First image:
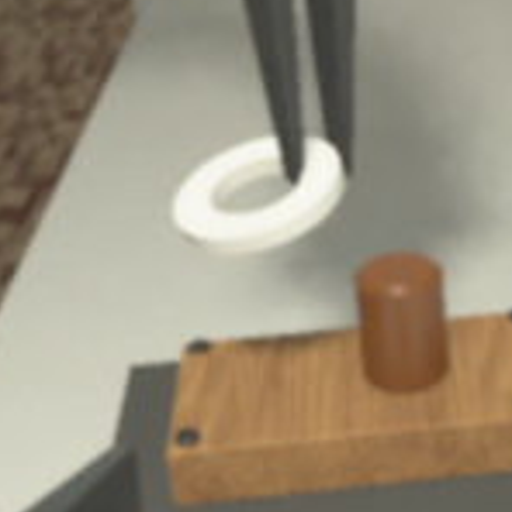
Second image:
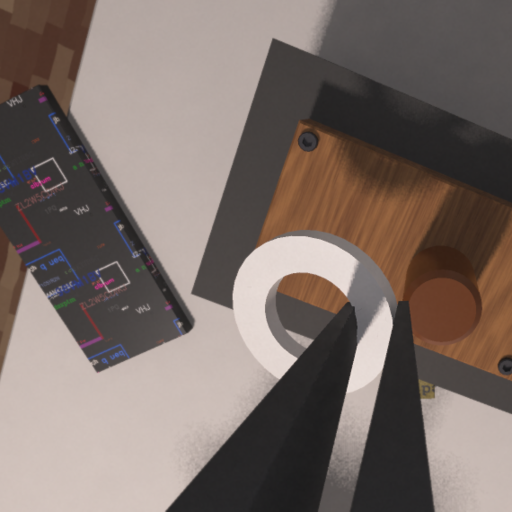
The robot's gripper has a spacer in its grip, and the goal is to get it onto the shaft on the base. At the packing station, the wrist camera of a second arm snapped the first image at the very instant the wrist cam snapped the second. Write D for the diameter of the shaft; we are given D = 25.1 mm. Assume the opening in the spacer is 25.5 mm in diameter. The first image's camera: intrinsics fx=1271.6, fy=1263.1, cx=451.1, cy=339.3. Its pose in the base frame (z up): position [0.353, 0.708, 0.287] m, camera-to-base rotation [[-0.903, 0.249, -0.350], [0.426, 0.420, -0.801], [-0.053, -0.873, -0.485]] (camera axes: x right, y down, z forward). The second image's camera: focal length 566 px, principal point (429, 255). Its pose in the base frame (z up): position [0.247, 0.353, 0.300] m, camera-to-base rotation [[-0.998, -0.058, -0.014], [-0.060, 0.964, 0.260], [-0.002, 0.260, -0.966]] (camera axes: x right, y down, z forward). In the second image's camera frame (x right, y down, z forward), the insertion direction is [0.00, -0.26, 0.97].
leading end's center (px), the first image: (262, 201)
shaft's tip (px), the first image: (397, 268)
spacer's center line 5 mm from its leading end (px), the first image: (256, 186)
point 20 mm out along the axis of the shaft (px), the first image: (392, 201)
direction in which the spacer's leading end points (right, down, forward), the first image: [0.24, 0.73, 0.64]
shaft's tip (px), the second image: (442, 310)
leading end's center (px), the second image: (319, 310)
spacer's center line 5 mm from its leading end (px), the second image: (310, 318)
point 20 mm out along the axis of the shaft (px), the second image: (443, 336)
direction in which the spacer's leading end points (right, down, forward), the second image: [0.27, -0.33, 0.90]
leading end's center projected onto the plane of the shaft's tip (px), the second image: (334, 281)
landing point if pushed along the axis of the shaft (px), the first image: (274, 286)
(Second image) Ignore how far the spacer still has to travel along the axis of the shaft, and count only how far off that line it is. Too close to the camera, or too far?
Too close.
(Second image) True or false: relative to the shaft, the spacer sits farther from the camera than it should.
False
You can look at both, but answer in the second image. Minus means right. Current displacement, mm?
34 mm
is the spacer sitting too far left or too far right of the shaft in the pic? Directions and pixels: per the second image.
too far left
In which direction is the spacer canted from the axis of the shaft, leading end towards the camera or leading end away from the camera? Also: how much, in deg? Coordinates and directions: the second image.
towards, 8°
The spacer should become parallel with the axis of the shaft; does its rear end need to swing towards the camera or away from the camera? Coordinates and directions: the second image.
towards
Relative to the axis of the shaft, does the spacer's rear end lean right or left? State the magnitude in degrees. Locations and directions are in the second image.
left, 14°
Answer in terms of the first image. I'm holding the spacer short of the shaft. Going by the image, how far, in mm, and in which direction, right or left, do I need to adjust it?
34 mm, right
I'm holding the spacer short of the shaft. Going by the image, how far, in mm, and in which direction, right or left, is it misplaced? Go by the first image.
34 mm, left
